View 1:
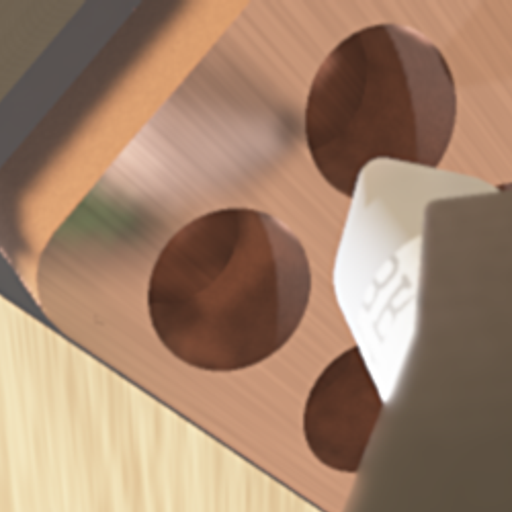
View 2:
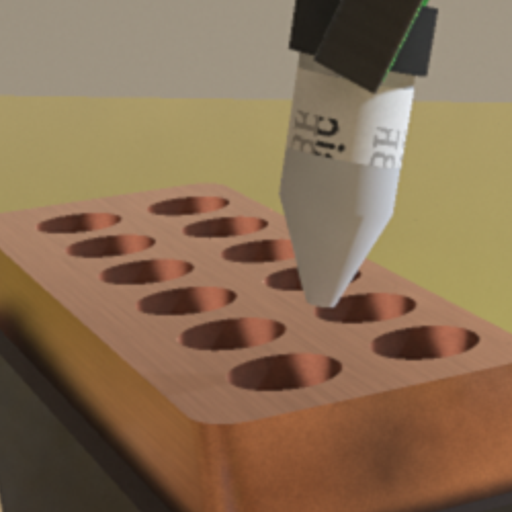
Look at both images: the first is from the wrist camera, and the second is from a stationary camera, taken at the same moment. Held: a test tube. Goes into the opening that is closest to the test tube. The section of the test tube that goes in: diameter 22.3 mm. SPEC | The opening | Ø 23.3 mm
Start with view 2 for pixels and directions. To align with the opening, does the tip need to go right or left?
left
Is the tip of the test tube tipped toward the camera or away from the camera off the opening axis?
toward
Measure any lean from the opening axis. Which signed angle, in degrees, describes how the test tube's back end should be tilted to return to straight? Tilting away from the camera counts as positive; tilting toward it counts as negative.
-6°
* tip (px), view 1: (380, 179)
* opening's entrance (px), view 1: (383, 116)
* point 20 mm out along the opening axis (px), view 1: (463, 156)
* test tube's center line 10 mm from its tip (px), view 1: (404, 220)
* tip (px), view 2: (320, 304)
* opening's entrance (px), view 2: (284, 371)
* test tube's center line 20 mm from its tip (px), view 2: (335, 204)
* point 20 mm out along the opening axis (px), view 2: (273, 275)
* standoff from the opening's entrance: 13.1 mm
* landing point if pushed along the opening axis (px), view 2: (327, 366)
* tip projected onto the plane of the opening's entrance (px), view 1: (333, 151)
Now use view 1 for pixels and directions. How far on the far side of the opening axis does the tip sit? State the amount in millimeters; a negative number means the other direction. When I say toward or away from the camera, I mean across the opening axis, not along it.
-4.8
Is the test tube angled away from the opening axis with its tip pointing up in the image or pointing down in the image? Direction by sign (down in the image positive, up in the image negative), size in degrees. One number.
-15
